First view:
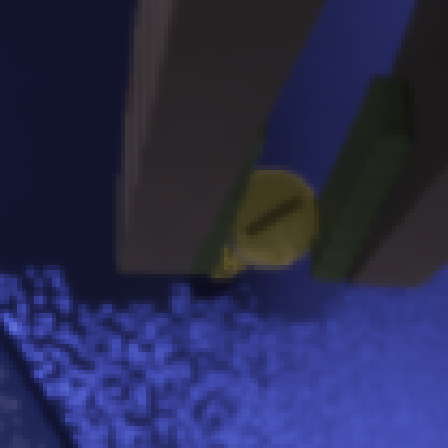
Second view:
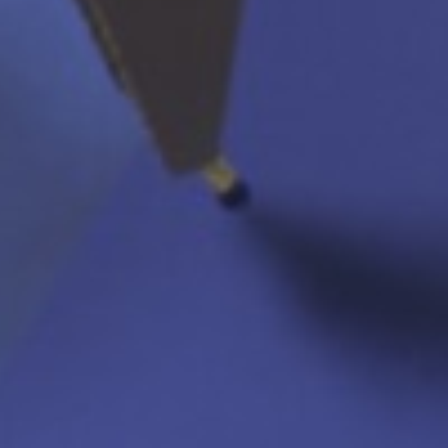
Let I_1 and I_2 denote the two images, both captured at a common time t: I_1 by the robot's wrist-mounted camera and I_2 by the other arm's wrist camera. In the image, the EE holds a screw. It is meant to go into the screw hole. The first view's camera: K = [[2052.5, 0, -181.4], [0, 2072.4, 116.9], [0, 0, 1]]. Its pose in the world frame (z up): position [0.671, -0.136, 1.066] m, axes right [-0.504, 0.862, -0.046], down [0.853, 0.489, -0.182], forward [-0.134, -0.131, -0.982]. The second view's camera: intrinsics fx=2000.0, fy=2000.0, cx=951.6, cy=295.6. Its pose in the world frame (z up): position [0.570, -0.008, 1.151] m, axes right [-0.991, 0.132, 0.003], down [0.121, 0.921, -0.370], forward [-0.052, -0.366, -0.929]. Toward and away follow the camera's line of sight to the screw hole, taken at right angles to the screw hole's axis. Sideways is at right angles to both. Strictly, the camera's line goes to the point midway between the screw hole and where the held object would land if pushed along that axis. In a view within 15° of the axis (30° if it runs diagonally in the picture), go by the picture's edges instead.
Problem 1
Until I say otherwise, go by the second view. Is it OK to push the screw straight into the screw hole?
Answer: Yes. It's lined up and straight, so guide it straight in.

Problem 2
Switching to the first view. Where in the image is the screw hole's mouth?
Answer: (210, 268)

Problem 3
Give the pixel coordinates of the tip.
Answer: (219, 258)

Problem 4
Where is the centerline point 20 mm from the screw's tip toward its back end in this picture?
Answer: (268, 220)

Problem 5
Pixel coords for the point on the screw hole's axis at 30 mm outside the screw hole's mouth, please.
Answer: (284, 210)

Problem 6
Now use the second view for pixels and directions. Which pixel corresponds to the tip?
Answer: (223, 179)

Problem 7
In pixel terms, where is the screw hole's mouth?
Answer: (233, 194)

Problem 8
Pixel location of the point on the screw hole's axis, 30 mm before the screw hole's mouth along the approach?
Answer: (146, 84)

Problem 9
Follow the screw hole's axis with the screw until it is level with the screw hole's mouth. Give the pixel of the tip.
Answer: (234, 193)

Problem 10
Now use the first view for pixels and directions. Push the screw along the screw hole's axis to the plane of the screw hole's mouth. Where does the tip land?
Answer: (210, 265)

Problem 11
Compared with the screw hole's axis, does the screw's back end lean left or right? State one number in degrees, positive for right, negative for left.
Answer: 0
